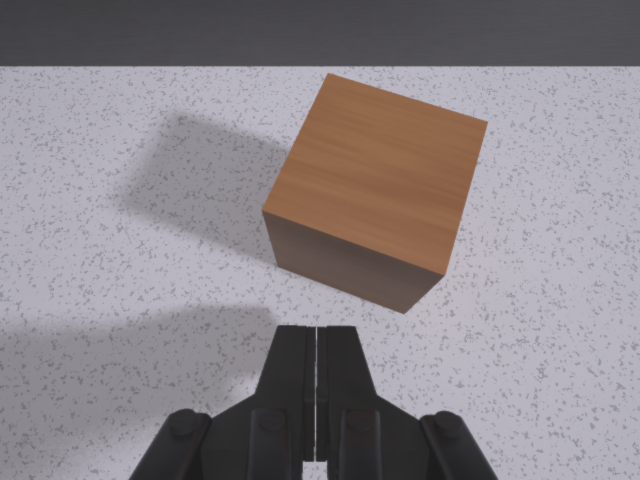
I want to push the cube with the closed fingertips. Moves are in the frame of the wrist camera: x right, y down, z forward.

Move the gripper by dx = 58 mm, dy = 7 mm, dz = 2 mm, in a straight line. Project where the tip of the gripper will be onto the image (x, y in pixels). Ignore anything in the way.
[532, 376]

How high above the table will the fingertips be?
11 mm

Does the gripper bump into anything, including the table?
No
